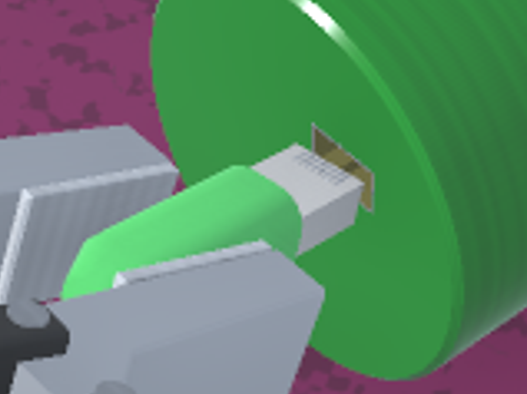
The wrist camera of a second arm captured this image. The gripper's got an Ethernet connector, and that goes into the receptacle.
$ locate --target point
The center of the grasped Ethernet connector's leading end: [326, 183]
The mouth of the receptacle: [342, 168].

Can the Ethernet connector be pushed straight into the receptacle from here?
No. Swing the Ethernet connector's tail end 2 degrees toward the bottom of the picture and 20 degrees to the far side, pivoting on its tip. Move the Ethernet connector 0.5 mm toward the top of the picture and 1.4 mm to the far side. Then slide it straight in.
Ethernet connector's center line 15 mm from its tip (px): [259, 219]
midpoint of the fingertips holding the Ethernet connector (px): [204, 258]
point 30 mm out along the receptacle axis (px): [172, 274]
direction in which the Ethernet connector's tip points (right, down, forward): [0.59, -0.42, 0.70]
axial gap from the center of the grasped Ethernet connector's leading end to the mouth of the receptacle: 4.1 mm
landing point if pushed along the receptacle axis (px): [348, 169]
